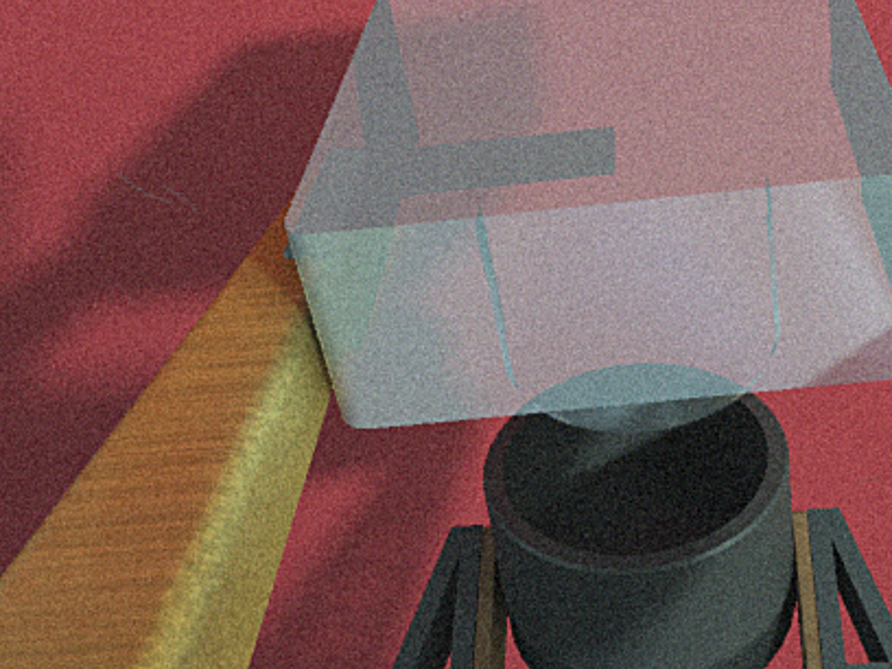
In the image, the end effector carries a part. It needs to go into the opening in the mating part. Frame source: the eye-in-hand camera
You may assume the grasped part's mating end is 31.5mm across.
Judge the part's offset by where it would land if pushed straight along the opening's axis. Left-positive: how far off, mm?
-2.3 mm

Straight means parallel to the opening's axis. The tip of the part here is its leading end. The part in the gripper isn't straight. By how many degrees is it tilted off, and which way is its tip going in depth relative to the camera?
2°, tip away from the camera
